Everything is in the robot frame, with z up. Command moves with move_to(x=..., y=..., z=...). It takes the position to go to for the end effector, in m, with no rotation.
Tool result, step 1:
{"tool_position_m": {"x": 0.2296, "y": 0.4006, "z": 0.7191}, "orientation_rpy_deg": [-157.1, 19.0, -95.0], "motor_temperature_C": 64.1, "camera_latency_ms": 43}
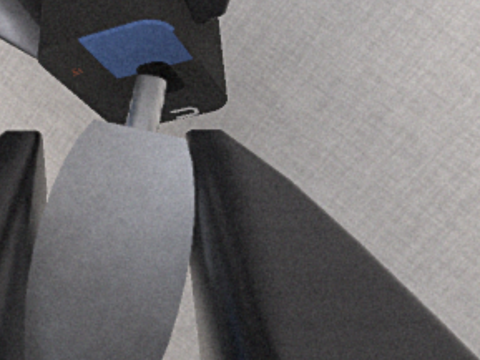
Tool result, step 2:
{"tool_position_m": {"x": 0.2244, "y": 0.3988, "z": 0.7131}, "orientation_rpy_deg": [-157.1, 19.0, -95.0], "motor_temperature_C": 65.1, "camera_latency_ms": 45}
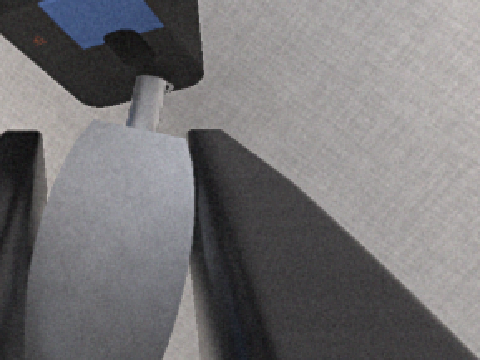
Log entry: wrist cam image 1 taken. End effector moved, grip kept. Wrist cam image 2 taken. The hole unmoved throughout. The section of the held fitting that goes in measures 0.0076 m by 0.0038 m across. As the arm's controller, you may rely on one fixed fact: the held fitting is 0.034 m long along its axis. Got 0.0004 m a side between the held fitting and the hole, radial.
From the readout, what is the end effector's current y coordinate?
0.3988 m
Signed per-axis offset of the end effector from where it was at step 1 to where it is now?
{"x": -0.0052, "y": -0.0018, "z": -0.0060}
